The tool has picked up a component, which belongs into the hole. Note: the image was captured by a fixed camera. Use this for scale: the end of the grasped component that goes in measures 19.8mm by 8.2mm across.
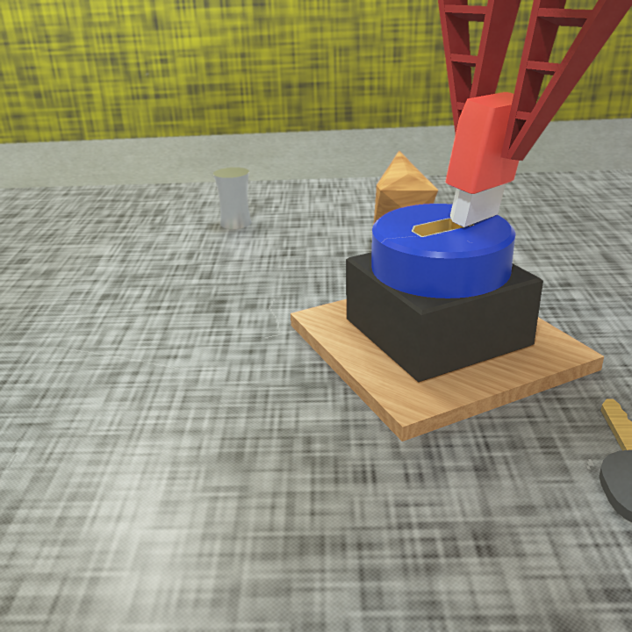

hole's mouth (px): (440, 226)
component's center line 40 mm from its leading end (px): (500, 99)
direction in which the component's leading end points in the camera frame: [-0.10, 0.84, 0.53]
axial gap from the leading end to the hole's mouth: 1.2 mm
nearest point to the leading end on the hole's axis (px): (440, 223)
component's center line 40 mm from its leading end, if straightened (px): (481, 97)
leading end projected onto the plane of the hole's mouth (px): (471, 220)
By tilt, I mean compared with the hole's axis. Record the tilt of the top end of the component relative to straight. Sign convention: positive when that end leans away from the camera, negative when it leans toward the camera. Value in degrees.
-2.0°
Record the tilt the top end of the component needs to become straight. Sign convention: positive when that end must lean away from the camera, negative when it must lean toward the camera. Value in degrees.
2.0°
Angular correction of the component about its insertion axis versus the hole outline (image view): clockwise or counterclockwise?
clockwise
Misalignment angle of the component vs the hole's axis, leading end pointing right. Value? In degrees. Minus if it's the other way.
-8.3
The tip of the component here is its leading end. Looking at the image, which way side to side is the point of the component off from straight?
Left
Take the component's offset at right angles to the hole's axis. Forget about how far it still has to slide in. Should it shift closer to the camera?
Yes
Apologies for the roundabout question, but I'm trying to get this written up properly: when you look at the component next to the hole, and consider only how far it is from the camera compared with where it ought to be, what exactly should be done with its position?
Move it closer to the camera
